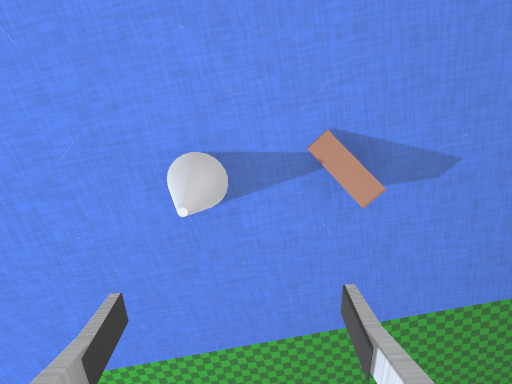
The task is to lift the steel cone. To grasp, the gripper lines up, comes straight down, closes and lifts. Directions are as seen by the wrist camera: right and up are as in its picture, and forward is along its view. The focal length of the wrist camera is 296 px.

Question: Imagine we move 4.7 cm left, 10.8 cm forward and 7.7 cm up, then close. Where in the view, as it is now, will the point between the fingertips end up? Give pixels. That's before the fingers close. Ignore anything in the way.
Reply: (185, 157)

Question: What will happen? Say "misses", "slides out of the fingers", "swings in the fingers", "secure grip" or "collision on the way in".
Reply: misses
